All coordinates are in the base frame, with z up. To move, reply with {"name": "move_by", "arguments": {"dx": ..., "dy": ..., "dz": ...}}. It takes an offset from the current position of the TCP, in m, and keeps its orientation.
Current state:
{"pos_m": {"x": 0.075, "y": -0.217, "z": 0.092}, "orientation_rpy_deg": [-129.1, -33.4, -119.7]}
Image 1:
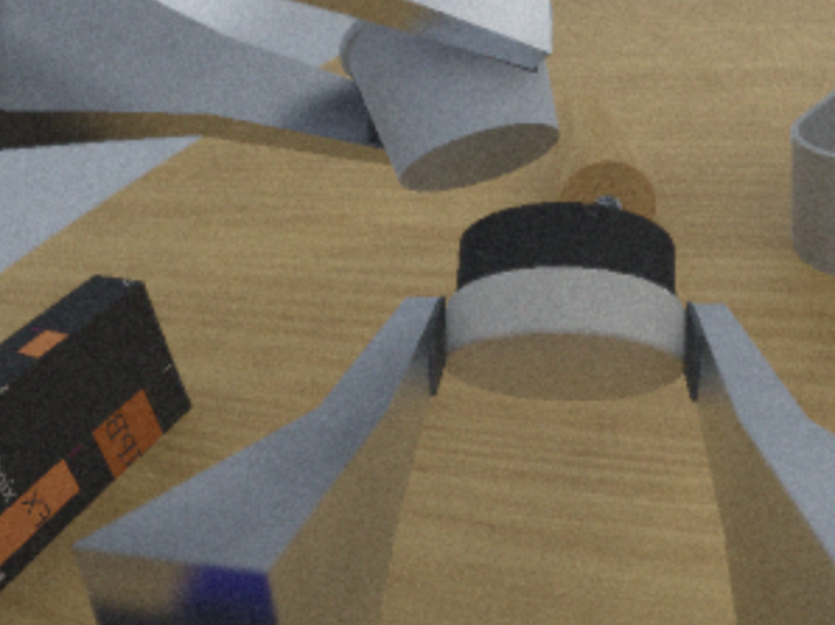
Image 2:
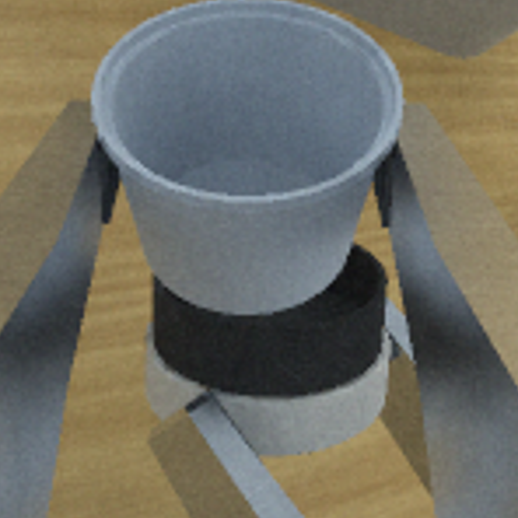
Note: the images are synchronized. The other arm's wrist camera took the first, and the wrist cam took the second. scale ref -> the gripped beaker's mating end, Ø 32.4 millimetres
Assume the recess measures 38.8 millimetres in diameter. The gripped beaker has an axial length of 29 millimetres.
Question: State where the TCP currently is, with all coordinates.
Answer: {"x": 0.075, "y": -0.217, "z": 0.092}
